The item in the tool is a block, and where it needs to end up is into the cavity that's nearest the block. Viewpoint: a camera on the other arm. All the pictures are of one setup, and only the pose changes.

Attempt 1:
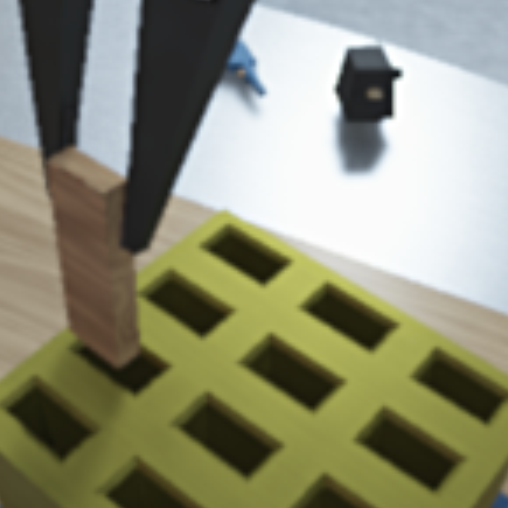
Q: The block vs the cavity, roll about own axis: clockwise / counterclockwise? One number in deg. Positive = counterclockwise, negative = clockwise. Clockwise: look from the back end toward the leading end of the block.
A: 0

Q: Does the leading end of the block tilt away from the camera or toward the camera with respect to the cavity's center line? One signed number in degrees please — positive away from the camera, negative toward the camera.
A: -2

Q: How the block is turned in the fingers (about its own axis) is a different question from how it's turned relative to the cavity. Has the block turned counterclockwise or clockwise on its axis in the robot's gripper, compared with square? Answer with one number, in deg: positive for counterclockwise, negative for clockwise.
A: 0

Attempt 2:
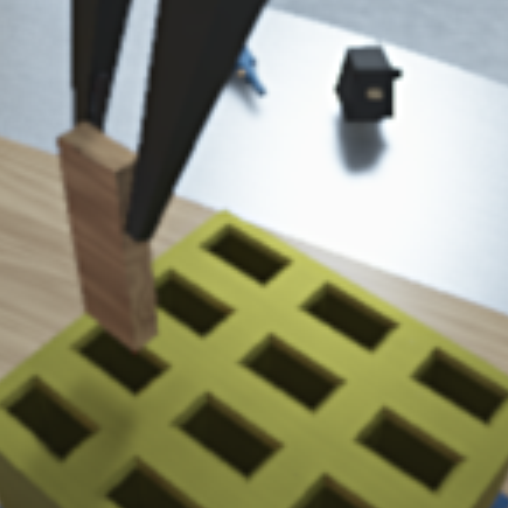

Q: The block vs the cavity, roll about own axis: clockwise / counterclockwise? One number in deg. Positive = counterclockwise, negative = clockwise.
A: -1

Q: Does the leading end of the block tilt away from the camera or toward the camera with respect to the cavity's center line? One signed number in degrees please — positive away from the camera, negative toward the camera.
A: 0

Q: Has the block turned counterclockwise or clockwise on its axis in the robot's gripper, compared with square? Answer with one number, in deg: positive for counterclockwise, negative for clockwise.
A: 15

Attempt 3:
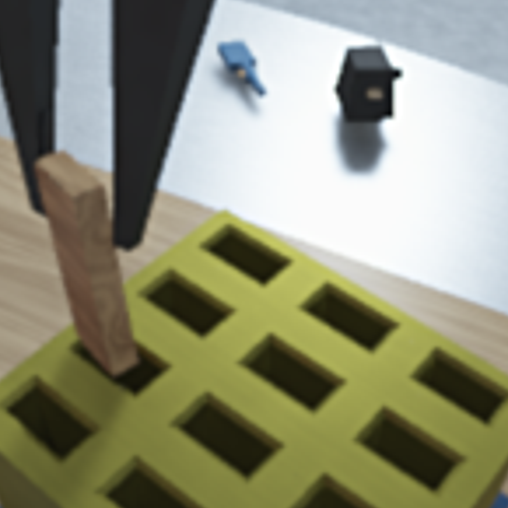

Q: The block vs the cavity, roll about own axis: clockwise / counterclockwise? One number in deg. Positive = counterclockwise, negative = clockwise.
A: -13

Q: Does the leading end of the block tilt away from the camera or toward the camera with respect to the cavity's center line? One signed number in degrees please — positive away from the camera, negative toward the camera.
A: -5

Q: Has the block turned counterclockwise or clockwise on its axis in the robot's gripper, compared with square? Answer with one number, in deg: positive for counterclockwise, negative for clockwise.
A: -19

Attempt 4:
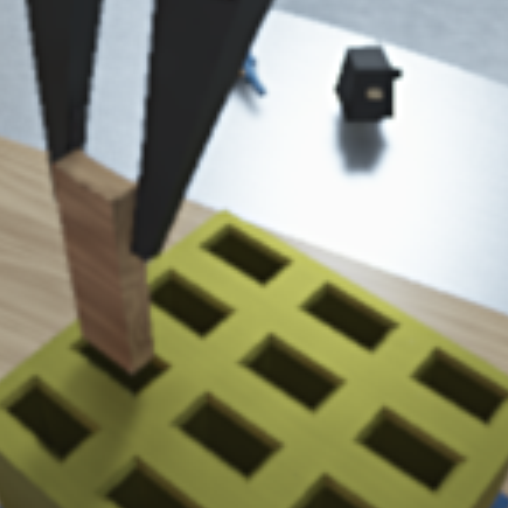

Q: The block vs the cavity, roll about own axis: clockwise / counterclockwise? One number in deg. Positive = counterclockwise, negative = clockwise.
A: 0

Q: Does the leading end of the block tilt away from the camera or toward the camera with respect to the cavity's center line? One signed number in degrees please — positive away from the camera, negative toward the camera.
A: 0

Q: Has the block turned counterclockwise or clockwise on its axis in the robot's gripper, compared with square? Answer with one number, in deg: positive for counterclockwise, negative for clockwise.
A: 0

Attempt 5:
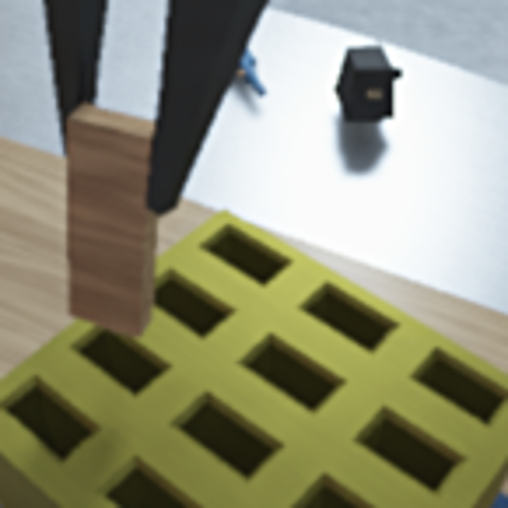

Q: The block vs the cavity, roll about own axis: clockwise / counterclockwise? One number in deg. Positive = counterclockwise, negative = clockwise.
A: 22

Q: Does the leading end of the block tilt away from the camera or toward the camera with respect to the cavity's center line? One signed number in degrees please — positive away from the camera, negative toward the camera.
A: -5

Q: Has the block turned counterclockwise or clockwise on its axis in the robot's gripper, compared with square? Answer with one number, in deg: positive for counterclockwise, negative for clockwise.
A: 22

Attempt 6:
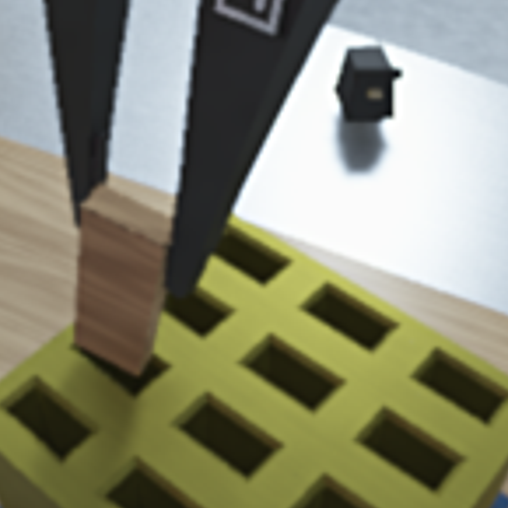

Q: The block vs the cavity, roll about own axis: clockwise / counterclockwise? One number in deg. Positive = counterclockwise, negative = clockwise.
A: 17

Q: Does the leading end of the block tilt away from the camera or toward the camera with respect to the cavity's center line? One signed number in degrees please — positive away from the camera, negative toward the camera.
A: 12

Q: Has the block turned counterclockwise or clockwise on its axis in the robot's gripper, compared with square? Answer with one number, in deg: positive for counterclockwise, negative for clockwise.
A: 17

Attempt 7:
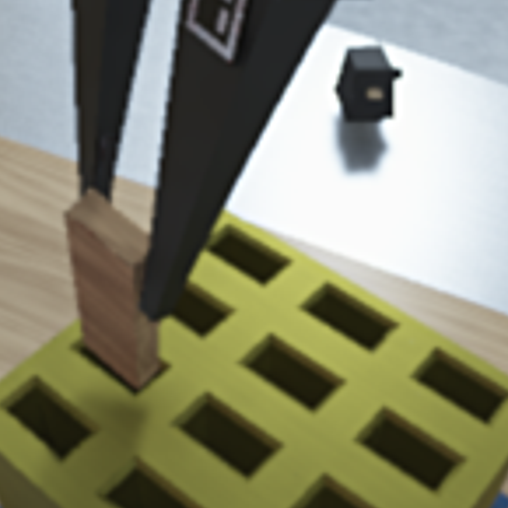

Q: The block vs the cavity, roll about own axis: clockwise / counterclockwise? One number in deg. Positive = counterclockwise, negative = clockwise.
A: 1

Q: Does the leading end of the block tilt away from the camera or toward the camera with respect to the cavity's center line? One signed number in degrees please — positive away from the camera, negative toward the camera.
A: 13

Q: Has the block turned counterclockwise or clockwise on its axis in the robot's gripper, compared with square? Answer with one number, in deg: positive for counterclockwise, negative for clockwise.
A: 18

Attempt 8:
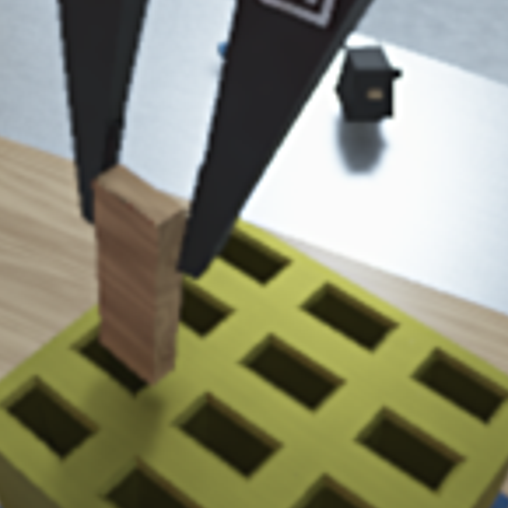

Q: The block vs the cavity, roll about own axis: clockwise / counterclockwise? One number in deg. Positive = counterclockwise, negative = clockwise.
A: -1

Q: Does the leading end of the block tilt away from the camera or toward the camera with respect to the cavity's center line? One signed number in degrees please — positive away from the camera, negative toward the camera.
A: 4

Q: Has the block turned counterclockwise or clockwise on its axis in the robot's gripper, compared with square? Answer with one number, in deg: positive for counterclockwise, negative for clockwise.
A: -10
